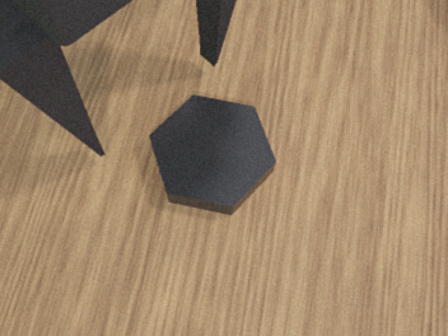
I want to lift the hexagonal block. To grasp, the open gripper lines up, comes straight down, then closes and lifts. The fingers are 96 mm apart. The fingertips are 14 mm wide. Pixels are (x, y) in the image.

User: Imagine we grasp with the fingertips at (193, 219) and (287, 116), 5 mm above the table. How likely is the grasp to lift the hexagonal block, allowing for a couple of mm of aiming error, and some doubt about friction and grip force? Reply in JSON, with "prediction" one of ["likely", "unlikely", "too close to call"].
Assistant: {"prediction": "too close to call"}
